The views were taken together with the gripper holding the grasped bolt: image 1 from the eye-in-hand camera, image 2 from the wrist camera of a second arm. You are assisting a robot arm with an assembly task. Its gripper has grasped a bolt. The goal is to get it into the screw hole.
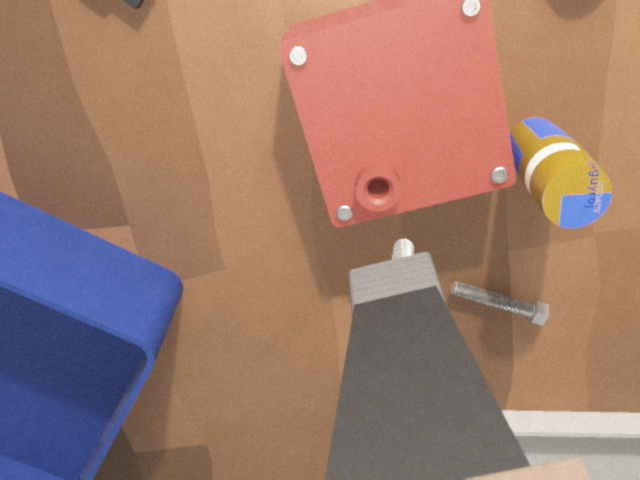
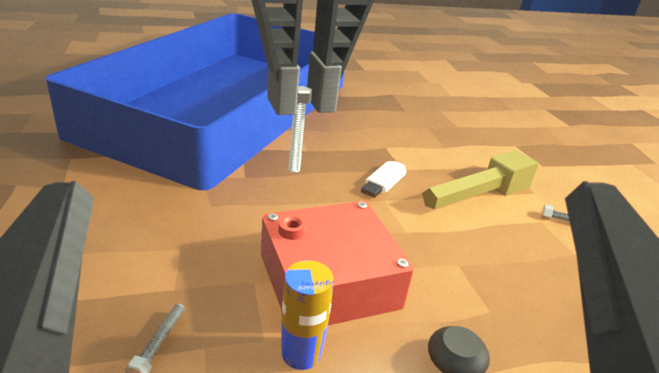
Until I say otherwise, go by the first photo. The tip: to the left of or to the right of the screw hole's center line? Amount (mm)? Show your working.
Tip at (403, 247), screw hole at (378, 190)
Gap along the axis ≈ 37.2 mm
Pushed straight in, it lands at (394, 195)
Its miss has a component of 14.6 px to the right
Scale that way ≈ 2.98 px/mm
Offset = 14.6 / 2.98 = 4.9 mm
Answer: Right, 4.9 mm
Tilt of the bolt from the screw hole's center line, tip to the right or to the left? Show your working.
Tip at (403, 247)
10 mm back along its center line: (402, 264)
If it were straight, that would be at (407, 265)
The difference has a component of 4.5 px to the left
At about 3.68 px/mm, that's 4.5 / 3.68 = 1.2 mm
Its back end leans asin(1.2 / 10) = 7° that way, so its tip points to the right
Answer: Right
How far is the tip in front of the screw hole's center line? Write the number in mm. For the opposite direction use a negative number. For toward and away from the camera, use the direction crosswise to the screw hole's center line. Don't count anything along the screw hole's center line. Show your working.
The first photo: tip at (403, 247), screw hole at (378, 190)
The second photo: tip at (294, 170), screw hole at (292, 222)
Let g be the gap along the axis, d the offset away from the first photo's camera, and s the offset to the right in the first photo
s ≈ 4.9 mm
In the first photo it looks 17.2 mm out along the axis: 0.4 g + 0.92 d - 0.03 s = 17.2
In the second photo it looks 26.3 mm out along the axis: 0.8 g - 0.15 d - 0.59 s = 26.3
Solving: g = 37.0 mm, d = 2.8 mm
Answer: -2.8
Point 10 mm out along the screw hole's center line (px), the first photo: (380, 203)
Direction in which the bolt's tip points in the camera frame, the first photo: [0.15, -0.44, 0.88]
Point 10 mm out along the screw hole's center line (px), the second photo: (293, 207)
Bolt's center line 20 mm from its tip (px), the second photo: (297, 132)
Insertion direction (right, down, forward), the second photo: [-0.10, 0.83, 0.54]
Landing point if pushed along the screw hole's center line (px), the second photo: (289, 228)
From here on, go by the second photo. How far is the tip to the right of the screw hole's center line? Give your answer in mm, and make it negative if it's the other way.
-1.3
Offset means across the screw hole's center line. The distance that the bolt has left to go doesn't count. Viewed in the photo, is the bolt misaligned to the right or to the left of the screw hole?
Left
